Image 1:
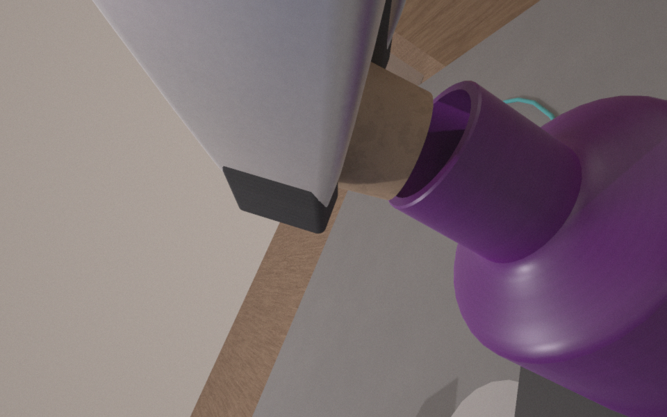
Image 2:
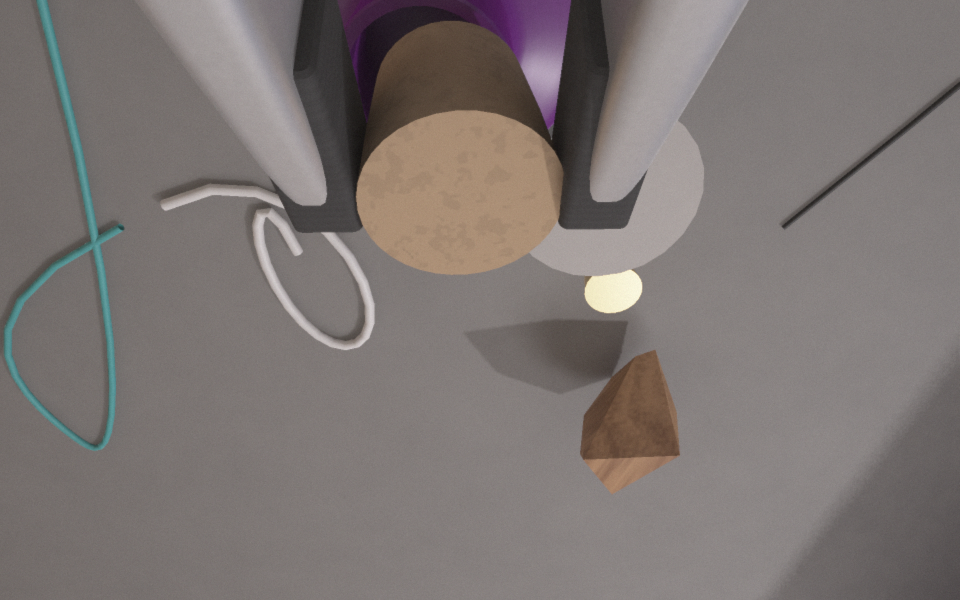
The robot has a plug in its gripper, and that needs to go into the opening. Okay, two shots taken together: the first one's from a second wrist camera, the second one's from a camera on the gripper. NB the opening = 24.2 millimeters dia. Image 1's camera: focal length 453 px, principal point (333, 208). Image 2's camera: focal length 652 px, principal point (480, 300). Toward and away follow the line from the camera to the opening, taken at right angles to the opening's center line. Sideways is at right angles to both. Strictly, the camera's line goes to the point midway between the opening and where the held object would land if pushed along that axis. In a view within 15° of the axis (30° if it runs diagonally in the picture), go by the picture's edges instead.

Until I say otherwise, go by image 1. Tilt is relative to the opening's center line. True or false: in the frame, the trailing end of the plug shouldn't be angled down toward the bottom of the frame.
True

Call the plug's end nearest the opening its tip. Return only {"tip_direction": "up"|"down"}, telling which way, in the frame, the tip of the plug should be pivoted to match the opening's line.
{"tip_direction": "down"}

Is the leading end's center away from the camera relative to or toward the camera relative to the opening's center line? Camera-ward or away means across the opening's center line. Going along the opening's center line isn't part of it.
toward

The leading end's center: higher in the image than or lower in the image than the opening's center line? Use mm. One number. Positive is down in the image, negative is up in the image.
3

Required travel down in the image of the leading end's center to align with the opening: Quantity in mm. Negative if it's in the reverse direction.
-3

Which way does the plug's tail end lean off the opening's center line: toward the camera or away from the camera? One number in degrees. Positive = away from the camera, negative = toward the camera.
6
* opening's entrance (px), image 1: (427, 143)
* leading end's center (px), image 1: (406, 146)
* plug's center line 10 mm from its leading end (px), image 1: (357, 128)
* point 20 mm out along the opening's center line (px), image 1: (342, 90)
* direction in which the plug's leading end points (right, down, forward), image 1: [0.94, 0.32, 0.14]
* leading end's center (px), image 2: (450, 93)
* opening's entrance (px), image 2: (424, 90)
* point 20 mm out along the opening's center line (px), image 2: (414, 145)
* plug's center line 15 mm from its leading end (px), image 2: (457, 155)
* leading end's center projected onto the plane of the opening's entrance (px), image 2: (451, 82)
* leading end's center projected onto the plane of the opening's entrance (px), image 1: (426, 158)
